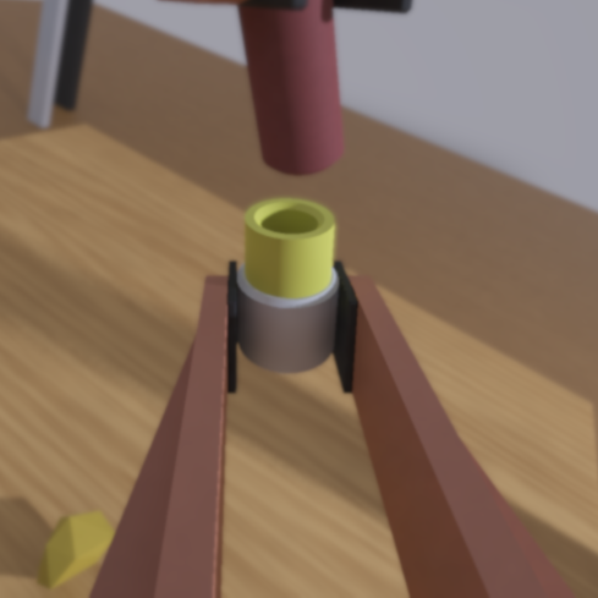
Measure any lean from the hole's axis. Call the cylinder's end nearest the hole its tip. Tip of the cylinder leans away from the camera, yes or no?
Yes
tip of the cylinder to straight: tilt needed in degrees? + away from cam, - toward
-10°
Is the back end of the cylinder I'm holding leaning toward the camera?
Yes.
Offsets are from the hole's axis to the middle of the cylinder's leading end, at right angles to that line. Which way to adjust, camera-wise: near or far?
Far.
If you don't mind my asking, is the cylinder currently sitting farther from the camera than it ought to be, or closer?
closer
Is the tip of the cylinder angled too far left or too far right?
Too far right
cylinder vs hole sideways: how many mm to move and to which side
2 mm, left
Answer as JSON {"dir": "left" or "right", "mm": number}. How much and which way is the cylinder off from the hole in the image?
{"dir": "right", "mm": 2}
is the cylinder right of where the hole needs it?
yes
